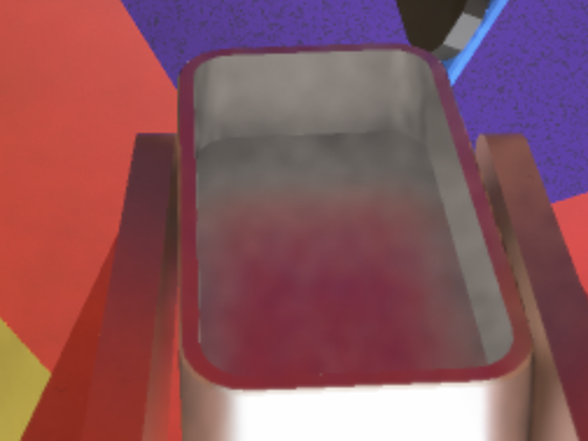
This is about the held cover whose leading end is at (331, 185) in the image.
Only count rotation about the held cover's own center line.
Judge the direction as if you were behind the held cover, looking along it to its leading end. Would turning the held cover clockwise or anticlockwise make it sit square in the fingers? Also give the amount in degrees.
3 degrees anticlockwise
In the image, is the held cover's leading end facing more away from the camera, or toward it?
Toward
